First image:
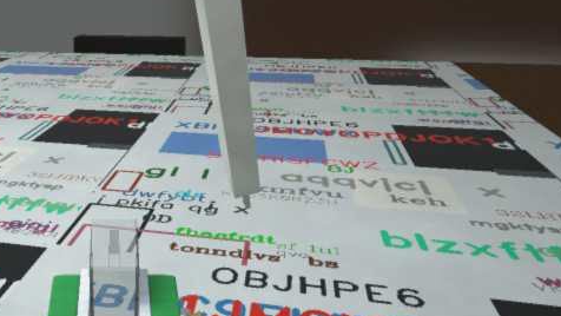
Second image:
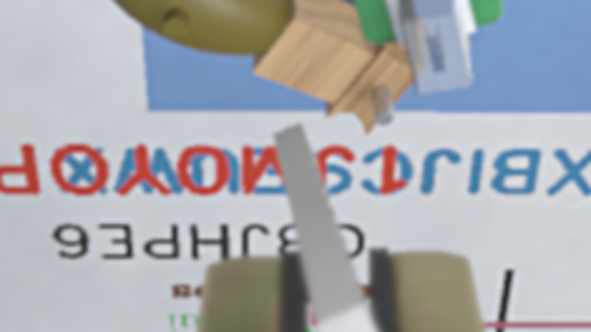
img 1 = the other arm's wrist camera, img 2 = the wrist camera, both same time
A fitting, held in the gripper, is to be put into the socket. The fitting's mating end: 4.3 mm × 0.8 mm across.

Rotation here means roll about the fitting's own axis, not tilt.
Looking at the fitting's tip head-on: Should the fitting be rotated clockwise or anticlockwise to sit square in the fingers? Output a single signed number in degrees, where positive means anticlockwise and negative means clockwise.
19
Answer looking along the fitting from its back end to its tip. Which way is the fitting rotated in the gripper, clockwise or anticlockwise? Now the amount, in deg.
Anticlockwise, 19 degrees
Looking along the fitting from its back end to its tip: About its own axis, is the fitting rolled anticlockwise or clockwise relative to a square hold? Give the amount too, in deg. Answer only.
Anticlockwise, 19 degrees
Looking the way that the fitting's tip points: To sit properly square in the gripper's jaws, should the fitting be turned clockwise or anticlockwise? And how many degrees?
Clockwise, 19 degrees
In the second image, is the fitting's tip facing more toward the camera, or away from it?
Away
